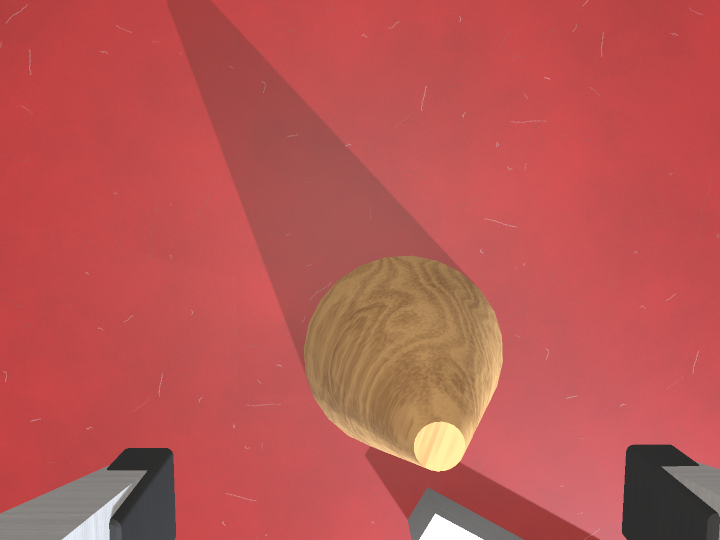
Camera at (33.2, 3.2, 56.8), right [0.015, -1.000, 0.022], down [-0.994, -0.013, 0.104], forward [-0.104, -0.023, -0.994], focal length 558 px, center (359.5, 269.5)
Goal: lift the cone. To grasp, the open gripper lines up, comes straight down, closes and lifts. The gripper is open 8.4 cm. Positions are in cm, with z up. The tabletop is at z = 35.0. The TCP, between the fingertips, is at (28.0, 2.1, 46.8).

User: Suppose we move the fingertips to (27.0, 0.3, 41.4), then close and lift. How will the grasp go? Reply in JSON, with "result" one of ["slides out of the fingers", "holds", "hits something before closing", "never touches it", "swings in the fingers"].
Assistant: {"result": "holds"}
